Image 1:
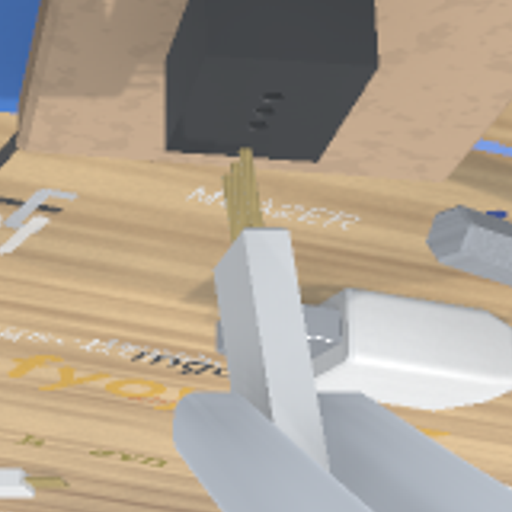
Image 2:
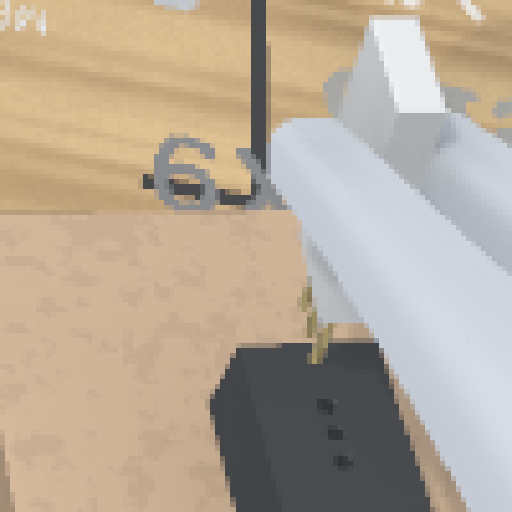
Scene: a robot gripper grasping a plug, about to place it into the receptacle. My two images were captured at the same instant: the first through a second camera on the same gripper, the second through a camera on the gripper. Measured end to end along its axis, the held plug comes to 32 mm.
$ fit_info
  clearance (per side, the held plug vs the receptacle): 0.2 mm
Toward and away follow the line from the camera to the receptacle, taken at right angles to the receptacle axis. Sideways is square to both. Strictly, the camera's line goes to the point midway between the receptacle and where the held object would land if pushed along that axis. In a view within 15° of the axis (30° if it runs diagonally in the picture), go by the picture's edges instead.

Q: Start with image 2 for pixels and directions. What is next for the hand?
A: Swing the plug's tail end 4.5° right and 5.0° to the far side, pivoting on its tip. Twist it 4.1° counterclockwise, as seen from its tail end. Move the plug 5.9 mm right and 7.3 mm to the near side. Then slide it straight in.
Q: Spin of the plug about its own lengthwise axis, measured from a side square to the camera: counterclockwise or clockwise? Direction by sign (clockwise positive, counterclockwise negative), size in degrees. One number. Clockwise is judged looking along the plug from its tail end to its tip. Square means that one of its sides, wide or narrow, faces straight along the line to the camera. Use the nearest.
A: -28.2
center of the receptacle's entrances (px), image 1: (264, 111)
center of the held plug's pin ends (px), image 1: (236, 163)
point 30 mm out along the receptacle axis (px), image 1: (277, 502)
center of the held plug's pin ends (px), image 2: (309, 332)
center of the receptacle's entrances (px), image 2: (336, 433)
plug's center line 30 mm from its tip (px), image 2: (402, 81)
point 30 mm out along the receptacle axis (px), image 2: (485, 181)
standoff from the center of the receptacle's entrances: 0.3 mm
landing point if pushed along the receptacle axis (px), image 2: (308, 334)
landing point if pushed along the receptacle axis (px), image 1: (236, 160)
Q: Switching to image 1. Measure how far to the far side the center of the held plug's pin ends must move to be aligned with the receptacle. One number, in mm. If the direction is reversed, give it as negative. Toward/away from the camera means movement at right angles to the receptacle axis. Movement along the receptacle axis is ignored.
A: -9.1
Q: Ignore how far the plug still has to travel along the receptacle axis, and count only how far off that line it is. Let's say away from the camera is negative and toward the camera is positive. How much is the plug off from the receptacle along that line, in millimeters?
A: -9.1 mm
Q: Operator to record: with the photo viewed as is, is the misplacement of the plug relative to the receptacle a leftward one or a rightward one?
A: Leftward
